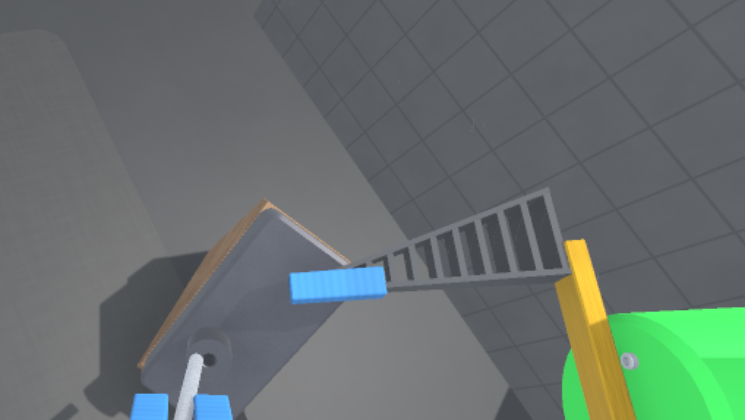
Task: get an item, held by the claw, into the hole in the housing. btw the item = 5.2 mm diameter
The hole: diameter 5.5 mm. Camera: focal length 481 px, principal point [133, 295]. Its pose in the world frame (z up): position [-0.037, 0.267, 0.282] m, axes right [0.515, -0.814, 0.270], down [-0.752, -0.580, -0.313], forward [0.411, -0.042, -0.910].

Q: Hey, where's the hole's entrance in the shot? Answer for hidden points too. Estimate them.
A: [208, 360]
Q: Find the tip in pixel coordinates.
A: [196, 359]
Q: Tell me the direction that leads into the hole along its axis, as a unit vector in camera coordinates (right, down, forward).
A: [0.16, -0.29, 0.95]
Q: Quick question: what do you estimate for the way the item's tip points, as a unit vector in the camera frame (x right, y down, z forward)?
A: [0.22, -0.32, 0.92]
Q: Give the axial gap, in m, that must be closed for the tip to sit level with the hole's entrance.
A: 0.008 m
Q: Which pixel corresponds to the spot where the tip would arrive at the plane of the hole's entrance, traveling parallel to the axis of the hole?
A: [197, 351]
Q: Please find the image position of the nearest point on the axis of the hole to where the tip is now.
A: [208, 369]
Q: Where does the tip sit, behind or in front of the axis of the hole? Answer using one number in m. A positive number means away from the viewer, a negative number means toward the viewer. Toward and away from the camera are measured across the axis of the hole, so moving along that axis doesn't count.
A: -0.004
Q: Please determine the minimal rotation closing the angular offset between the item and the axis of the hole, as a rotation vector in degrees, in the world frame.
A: [1, 4, 1]
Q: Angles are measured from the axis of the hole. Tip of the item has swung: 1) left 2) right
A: 2
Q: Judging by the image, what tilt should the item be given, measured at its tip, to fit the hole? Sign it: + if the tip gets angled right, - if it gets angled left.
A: -4°
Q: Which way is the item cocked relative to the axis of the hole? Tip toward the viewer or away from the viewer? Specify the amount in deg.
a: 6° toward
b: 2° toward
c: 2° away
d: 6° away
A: b
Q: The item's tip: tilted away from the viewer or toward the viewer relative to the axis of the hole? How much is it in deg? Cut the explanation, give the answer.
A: 2° toward
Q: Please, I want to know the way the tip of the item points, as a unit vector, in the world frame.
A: [0.74, -0.03, -0.68]
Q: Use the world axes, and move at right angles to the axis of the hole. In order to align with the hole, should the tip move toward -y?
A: Yes
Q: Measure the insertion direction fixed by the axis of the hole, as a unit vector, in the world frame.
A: [0.69, 0.00, -0.73]
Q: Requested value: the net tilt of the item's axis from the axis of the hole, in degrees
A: 5
